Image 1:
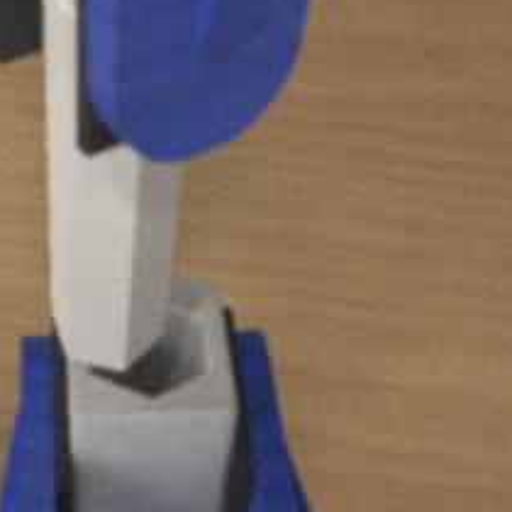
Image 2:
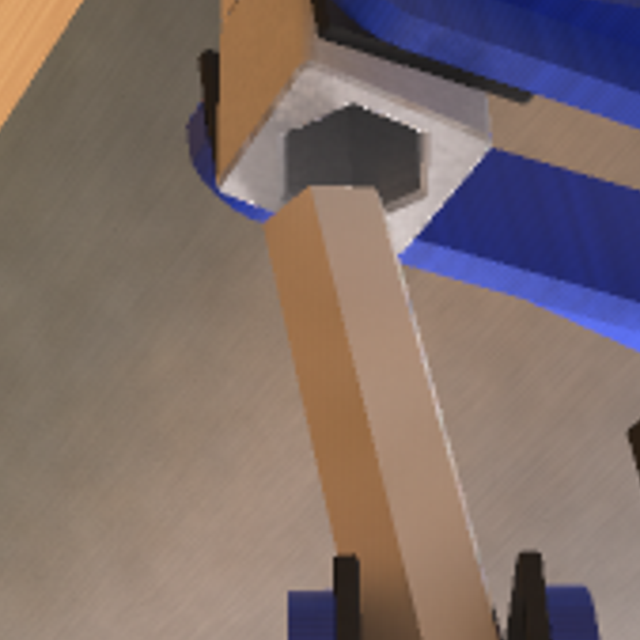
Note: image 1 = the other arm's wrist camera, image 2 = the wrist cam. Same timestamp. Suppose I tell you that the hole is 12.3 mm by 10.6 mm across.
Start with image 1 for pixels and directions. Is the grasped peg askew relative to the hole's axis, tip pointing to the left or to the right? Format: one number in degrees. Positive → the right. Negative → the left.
-1
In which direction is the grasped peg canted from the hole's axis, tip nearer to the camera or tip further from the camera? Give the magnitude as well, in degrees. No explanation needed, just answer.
11° further
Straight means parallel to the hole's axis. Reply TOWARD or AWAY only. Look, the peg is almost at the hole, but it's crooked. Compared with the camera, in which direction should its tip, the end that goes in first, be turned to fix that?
TOWARD
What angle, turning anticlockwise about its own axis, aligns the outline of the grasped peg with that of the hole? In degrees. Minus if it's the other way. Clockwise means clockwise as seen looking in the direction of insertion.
-14
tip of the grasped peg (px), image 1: (106, 324)
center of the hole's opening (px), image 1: (148, 344)
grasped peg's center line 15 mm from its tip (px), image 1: (111, 231)
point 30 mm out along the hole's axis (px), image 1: (162, 87)
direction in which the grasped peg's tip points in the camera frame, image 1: [0.00, 0.59, 0.81]
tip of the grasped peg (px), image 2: (326, 222)
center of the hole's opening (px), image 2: (353, 167)
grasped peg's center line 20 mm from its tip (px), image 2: (379, 434)
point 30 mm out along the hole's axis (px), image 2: (365, 476)
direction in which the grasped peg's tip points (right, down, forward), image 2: [-0.20, -0.82, 0.54]
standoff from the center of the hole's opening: 2.6 mm
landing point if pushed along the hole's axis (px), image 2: (325, 198)
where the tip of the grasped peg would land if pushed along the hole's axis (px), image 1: (106, 343)
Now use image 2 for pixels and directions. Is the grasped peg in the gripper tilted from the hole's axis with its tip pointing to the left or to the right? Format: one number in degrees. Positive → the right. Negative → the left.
-10
